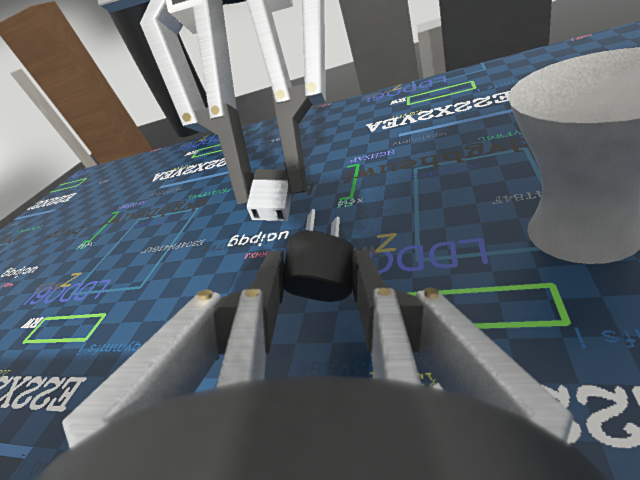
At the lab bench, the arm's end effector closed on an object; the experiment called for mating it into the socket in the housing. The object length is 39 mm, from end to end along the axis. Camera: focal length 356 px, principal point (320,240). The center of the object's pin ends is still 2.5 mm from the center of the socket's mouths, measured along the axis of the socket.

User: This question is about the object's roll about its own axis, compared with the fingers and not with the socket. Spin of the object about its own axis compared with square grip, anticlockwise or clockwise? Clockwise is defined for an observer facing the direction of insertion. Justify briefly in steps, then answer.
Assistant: Across its leading end, its midline runs from (310,211) to (337,220)
Square in the fingers, that would run from (309,214) to (338,217)
So it's rolled about 22° clockwise
So: Clockwise
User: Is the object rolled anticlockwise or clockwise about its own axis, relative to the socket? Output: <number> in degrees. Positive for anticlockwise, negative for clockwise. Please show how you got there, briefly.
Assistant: Across its leading end, its midline runs from (310,211) to (337,220)
Matched to the socket, that would run from (309,215) to (338,216)
So it's rolled about 26° clockwise
So: -26
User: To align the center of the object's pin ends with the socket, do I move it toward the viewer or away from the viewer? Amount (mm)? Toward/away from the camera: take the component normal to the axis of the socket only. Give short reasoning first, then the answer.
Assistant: Leading end at (323,215), socket at (267,214)
Gap along the axis ≈ 2.5 mm
Pushed straight in, it lands at (324,211)
Its miss has a component of 11.3 px toward the viewer
Scale that way ≈ 1.14 px/mm
Offset = 11.3 / 1.14 = 9.9 mm
So: Away, 9.9 mm
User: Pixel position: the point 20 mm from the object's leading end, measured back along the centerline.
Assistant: (320,252)
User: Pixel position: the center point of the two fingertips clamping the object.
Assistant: (318,269)
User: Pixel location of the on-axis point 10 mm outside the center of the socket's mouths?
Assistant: (264,230)
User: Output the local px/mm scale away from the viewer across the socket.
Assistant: 1.1
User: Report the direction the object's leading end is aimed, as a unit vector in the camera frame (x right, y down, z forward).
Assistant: [0.09, -0.86, 0.51]
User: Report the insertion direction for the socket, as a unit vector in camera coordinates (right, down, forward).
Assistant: [0.09, -0.86, 0.51]
